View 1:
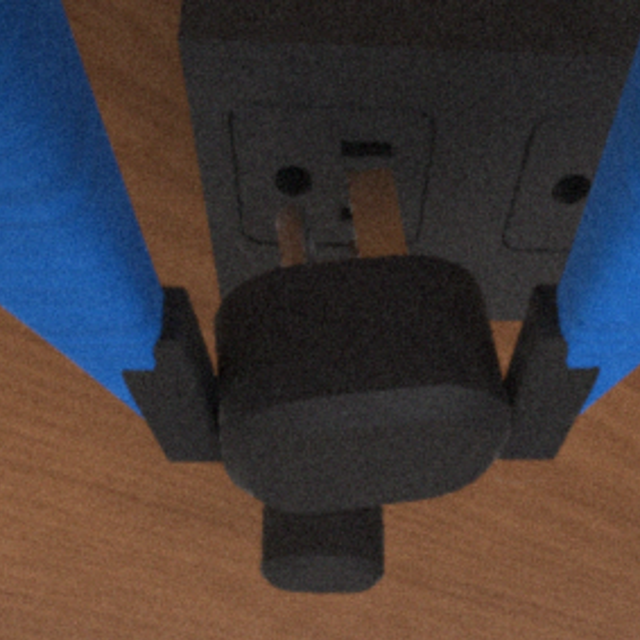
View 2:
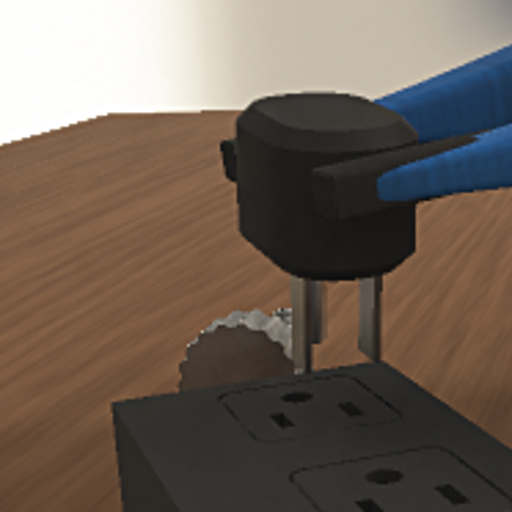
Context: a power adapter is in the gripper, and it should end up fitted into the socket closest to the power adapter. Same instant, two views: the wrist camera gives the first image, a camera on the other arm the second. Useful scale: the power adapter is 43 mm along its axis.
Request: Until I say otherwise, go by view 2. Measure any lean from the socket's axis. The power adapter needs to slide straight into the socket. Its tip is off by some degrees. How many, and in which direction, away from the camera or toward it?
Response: 5.7 degrees, away from the camera.
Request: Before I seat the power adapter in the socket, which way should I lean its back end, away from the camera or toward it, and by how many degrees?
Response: Away from the camera, by 5.7 degrees.
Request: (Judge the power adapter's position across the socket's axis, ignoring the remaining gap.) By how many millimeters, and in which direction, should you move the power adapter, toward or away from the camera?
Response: 1 mm toward the camera
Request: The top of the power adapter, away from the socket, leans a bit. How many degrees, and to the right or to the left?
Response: 2.9° to the right
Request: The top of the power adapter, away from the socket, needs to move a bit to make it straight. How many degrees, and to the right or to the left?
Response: 2.9° to the left
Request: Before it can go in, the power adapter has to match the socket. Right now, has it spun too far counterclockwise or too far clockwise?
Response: counterclockwise
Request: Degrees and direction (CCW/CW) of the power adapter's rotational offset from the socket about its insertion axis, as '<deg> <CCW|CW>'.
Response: 2.9 CCW
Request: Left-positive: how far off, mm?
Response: -4 mm
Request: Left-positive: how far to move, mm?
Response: 4 mm
